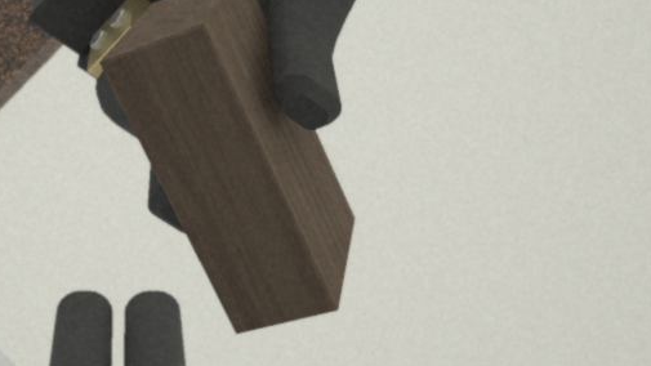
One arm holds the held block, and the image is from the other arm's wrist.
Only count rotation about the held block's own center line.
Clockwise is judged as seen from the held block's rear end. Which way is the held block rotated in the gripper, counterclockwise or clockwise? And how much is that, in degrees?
counterclockwise, 23°
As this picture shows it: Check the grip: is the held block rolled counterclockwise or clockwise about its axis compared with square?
clockwise
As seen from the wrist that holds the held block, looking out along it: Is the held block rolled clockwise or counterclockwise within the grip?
counterclockwise
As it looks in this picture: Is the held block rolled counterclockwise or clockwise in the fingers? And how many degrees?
clockwise, 23°
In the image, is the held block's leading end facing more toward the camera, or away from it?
toward
